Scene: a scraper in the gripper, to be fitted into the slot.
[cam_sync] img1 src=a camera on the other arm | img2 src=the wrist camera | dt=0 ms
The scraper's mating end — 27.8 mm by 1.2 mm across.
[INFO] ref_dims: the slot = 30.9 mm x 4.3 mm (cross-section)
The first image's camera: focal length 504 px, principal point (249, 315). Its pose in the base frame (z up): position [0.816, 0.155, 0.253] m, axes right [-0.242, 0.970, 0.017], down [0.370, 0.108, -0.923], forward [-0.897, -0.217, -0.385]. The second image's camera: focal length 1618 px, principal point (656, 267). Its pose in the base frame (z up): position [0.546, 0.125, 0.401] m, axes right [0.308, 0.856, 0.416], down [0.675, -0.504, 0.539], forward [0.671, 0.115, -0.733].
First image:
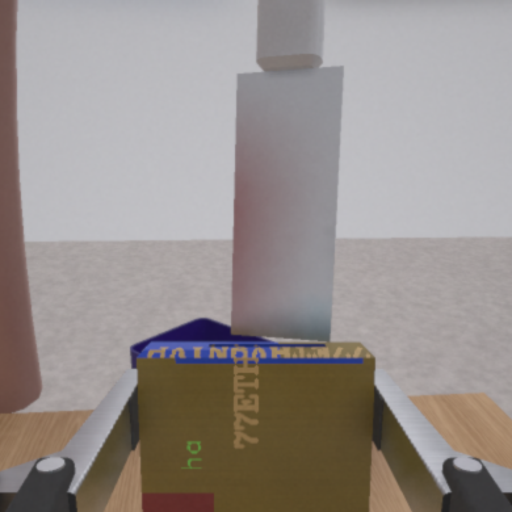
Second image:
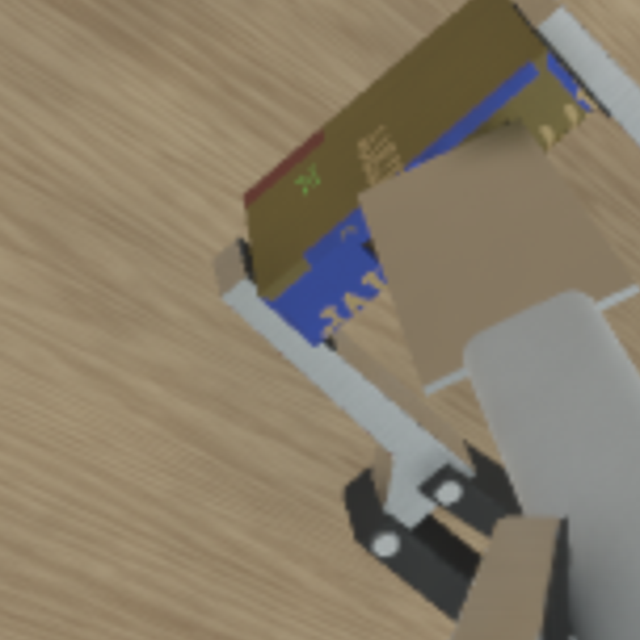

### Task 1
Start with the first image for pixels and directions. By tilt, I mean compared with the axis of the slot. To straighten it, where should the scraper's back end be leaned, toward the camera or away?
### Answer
It should be leaned toward the camera.
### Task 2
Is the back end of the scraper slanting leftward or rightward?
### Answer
It slants rightward.
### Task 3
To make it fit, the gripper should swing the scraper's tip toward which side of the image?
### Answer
Right
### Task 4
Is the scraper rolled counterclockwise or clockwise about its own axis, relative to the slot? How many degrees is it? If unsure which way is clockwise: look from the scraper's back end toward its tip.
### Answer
16.7° clockwise
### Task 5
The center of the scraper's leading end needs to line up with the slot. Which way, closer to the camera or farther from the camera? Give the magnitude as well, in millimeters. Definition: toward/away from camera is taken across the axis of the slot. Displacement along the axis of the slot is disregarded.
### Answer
5 mm closer
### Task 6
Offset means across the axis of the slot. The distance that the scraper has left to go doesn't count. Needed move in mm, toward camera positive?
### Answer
5 mm
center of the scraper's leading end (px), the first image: (279, 337)
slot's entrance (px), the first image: (267, 345)
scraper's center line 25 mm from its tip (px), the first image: (282, 245)
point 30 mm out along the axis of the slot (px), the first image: (267, 230)
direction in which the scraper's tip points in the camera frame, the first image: [-0.03, 0.99, 0.12]
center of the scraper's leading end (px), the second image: (439, 157)
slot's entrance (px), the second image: (443, 192)
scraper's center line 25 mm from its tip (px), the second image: (466, 211)
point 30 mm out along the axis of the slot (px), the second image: (477, 270)
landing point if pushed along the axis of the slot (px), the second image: (438, 155)
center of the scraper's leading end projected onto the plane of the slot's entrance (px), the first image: (279, 341)
